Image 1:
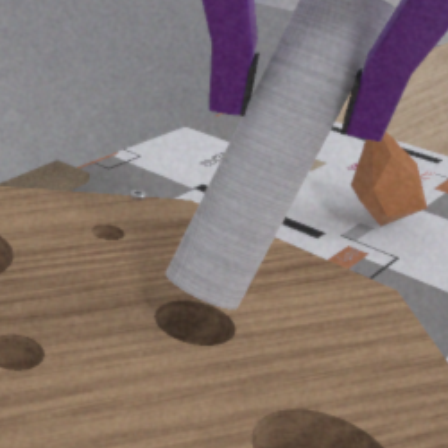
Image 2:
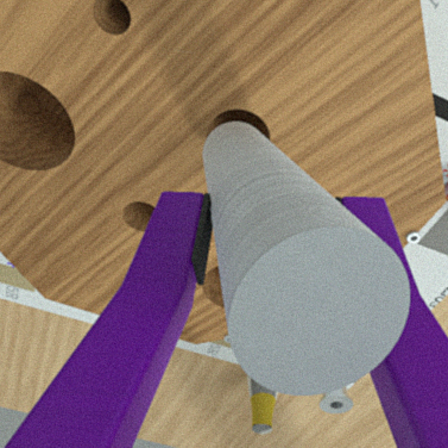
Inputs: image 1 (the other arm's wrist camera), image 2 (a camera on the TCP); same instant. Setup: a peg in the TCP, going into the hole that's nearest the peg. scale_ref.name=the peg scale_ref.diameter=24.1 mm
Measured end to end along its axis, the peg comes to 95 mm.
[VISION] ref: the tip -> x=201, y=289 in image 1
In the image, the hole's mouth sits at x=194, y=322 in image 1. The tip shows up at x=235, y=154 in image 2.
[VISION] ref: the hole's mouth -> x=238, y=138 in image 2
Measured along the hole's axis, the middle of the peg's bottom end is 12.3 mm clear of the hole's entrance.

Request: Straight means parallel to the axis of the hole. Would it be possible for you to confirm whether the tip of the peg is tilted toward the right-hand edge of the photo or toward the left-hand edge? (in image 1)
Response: It is tilted toward the left-hand edge.
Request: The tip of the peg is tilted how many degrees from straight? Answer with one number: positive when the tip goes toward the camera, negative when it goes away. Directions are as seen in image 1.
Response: +16.4°
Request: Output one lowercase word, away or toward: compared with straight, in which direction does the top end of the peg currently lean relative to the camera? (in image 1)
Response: away
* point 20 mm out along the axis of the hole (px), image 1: x=206, y=268
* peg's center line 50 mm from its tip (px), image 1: x=276, y=142
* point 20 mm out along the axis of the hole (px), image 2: x=233, y=164
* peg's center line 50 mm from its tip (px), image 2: x=259, y=198
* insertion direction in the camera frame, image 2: [0.02, -0.51, 0.86]
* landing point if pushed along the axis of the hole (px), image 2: x=238, y=138
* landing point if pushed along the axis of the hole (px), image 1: x=194, y=322
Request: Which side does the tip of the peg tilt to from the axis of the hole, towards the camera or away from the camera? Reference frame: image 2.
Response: away
